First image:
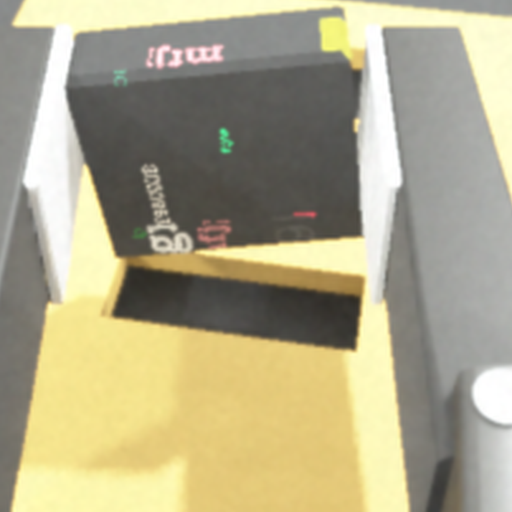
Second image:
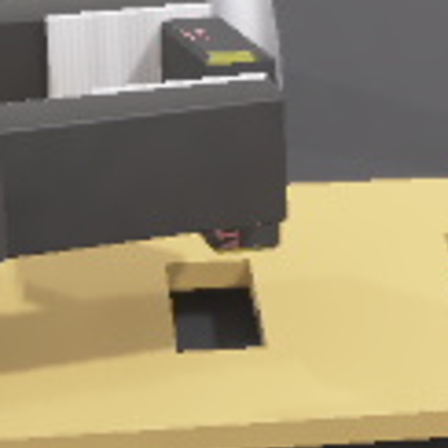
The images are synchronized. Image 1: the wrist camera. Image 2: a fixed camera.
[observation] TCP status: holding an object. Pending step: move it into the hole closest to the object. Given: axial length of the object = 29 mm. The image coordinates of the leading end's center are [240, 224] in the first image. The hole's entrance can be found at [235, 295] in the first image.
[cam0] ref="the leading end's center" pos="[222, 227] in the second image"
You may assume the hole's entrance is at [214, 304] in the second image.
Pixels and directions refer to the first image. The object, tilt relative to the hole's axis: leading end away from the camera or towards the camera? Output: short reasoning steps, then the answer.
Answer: If it were straight, the object would be seen about 42° from end-on
It's seen about 44° from end-on
Its top leans 44 - 42 = 2° away from the camera, so its leading end points towards the camera
Final answer: Towards

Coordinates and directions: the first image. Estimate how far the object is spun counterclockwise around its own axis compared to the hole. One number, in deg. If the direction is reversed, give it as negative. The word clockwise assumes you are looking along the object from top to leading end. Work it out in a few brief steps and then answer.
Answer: Across its leading end, its midline runs from [127, 233] to [355, 214]
Matched to the hole, that would run from [130, 219] to [354, 228]
So it's rolled about 10° counterclockwise
Final answer: 10

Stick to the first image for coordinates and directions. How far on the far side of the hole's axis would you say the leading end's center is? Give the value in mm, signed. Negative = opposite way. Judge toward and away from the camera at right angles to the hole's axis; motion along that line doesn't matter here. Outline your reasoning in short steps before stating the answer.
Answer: The first image: leading end at [240, 224], hole at [235, 295]
The second image: leading end at [222, 227], hole at [214, 304]
Let g be the gap along the axis, d the offset away from the first image's camera, and s the offset to the right in the first image
s ≈ 0.7 mm
In the first image it looks 8.9 mm out along the axis: 0.62 g + 0.78 d = 8.9
In the second image it looks 11.5 mm out along the axis: 0.92 g + 0.1 d - 0.39 s = 11.5
Solving: g = 12.6 mm, d = 1.4 mm
Final answer: 1.4

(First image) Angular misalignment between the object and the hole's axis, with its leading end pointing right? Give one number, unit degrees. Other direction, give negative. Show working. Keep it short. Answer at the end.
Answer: Leading end at [240, 224]
20 mm back along its center line: [217, 104]
If it were straight, that would be at [238, 106]
The difference has a component of 21.2 px left
At about 8.75 px/mm, that's 21.2 / 8.75 = 2.4 mm
Its top leans asin(2.4 / 20) = 7° that way, so its leading end points right
Final answer: 7
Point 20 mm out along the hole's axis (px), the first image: [233, 191]
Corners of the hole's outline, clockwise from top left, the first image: [124, 243], [366, 275], [357, 352], [99, 316]
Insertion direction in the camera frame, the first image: [0.00, 0.72, 0.69]
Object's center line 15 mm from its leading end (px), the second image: [218, 130]
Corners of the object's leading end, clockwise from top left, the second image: [173, 206], [226, 202], [273, 249], [218, 254]
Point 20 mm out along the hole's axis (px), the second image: [210, 181]
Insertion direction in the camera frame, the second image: [-0.05, 0.92, 0.38]
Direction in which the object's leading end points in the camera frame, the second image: [-0.02, 0.96, 0.27]
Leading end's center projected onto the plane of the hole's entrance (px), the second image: [224, 304]
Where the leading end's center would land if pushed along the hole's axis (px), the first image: [240, 287]

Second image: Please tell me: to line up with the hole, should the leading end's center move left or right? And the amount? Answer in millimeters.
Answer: 1.5 mm left

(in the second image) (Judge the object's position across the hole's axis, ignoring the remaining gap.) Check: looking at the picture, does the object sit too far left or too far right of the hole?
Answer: Too far right
